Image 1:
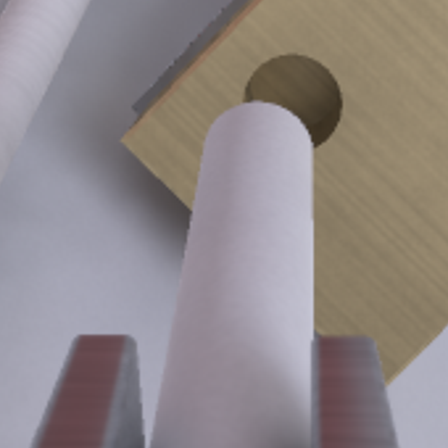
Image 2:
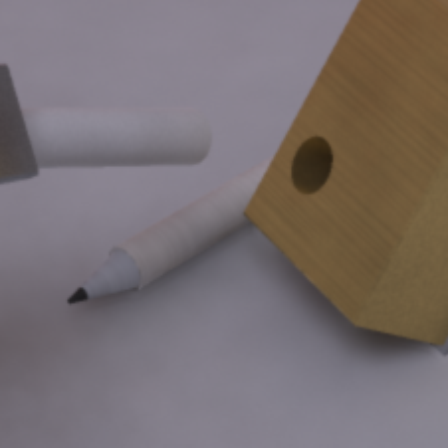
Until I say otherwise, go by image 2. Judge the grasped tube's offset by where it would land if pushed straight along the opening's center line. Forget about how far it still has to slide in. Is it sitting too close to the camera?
No
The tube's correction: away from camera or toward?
Toward the camera.
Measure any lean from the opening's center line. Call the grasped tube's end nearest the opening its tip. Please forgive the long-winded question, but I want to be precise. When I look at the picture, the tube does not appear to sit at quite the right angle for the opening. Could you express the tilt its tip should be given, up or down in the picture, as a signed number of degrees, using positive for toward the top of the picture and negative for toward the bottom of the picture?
-12°
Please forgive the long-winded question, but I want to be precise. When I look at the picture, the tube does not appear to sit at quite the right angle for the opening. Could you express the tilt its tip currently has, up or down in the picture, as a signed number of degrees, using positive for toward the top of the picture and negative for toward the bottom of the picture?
+12°
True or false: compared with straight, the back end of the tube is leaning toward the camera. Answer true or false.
true
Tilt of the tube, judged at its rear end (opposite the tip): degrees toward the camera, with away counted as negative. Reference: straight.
6°
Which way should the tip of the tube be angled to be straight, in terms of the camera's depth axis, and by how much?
Toward the camera, 6°
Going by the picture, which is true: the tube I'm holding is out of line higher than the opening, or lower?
lower
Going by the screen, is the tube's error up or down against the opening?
The error is down on the screen.
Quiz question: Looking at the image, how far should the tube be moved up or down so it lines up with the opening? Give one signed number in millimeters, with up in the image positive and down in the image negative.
+1.3 mm
